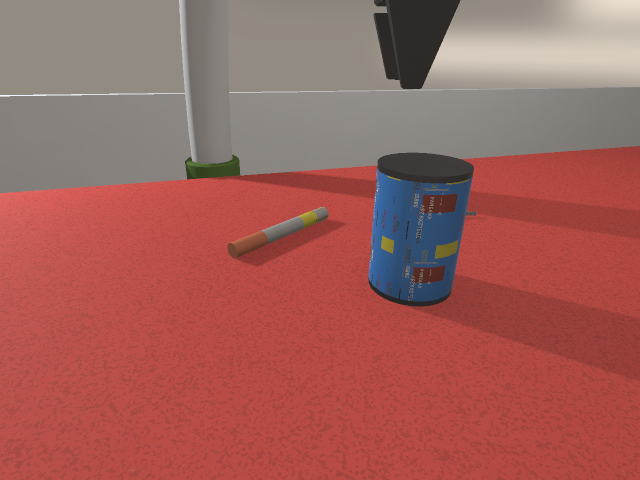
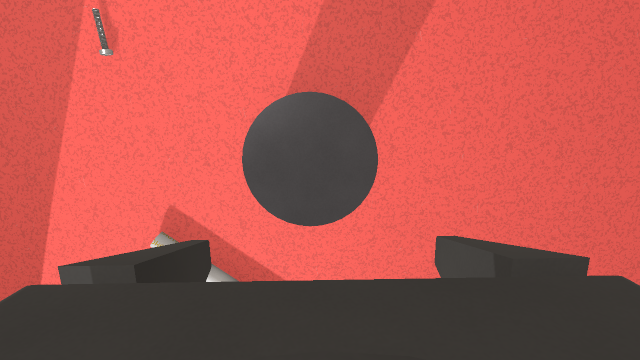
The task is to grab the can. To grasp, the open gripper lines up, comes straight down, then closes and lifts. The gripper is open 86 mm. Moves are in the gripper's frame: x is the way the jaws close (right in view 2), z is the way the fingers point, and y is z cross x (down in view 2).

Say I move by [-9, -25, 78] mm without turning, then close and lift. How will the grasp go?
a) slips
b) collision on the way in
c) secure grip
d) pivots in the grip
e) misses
c

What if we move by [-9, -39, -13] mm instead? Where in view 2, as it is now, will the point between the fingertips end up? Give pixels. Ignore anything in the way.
[292, 154]

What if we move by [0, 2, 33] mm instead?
[322, 225]

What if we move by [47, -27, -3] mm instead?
[452, 181]

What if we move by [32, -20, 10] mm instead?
[402, 192]

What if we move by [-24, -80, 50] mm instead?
[269, 51]

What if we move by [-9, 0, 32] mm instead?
[302, 222]

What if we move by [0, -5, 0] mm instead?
[322, 238]

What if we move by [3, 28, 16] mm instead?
[330, 293]
